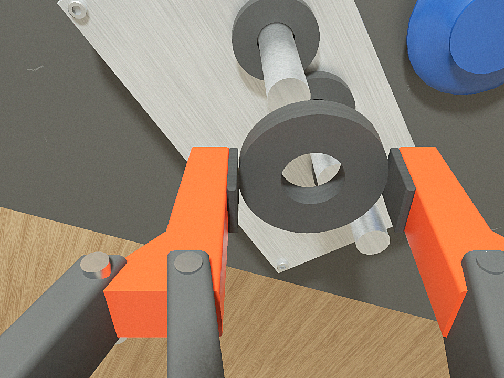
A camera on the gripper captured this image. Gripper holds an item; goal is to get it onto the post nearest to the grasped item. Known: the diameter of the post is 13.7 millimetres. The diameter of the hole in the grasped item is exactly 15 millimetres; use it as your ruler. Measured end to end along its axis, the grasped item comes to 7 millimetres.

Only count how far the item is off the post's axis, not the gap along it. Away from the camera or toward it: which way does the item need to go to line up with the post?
away
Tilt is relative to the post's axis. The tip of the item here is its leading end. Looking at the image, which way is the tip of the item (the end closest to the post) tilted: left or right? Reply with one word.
right
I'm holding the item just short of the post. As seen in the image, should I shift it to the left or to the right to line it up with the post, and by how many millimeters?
To the left, 1.5 mm
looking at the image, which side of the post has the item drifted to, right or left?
right
